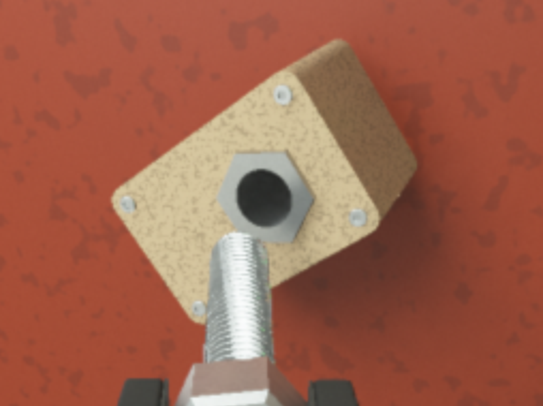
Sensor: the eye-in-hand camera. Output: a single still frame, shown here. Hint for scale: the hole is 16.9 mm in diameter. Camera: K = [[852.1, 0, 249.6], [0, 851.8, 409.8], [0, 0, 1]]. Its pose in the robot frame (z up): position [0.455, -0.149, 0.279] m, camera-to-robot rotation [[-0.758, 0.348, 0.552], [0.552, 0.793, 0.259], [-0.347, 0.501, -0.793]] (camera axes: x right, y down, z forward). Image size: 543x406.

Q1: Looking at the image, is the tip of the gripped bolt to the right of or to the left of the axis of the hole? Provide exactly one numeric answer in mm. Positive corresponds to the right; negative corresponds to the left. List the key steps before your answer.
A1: Tip at [239, 257], hole at [263, 198]
Gap along the axis ≈ 20.6 mm
Pushed straight in, it lands at [265, 231]
Its miss has a component of 2.0 px to the right
Scale that way ≈ 3.33 px/mm
Offset = 2.0 / 3.33 = 0.6 mm
Final answer: 0.6
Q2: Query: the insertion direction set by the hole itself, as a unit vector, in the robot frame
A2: [0.00, 0.00, -1.00]
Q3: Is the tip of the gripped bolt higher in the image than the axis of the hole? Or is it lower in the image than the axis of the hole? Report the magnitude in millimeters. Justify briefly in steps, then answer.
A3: Tip at [239, 257], hole at [263, 198]
Gap along the axis ≈ 20.6 mm
Pushed straight in, it lands at [265, 231]
Its miss has a component of 32.7 px toward the bottom of the picture
Scale that way ≈ 3.39 px/mm
Offset = 32.7 / 3.39 = 9.6 mm
Final answer: 9.6 mm lower
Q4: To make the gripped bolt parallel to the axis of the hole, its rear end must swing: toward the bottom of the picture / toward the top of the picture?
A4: Up
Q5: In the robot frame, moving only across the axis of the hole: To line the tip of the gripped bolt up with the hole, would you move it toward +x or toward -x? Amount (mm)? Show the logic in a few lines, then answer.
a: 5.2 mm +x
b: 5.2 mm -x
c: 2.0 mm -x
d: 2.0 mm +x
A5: Move to the right ≈ -0.6 mm, along [-0.81, 0.59, 0.00]
Move toward the bottom of the picture ≈ -9.6 mm, along [0.59, 0.81, 0.00]
x: -0.6 × -0.81 + -9.6 × 0.59 = -5.2 mm
Final answer: b
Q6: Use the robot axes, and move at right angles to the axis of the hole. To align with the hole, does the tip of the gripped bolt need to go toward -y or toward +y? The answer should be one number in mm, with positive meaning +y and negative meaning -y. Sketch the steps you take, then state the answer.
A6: Move to the right ≈ -0.6 mm, along [-0.81, 0.59, 0.00]
Move toward the bottom of the picture ≈ -9.6 mm, along [0.59, 0.81, 0.00]
y: -0.6 × 0.59 + -9.6 × 0.81 = -8.1 mm
Final answer: -8.1
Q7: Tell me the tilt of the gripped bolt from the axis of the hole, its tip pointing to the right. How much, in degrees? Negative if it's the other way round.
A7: -21
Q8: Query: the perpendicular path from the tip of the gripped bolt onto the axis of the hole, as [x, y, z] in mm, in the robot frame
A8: [-5.2, -8.1, 0.0]
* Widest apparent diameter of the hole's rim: 61 px
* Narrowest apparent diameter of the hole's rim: 54 px
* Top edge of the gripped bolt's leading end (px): [239, 232]
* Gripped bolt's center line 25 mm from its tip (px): [239, 303]
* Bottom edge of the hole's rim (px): [263, 227]
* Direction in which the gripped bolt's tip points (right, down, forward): [-0.01, -0.60, 0.80]
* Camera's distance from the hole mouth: 24.8 cm
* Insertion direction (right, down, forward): [0.35, -0.50, 0.79]
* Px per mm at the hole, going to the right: 3.4
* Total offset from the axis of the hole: 9.7 mm
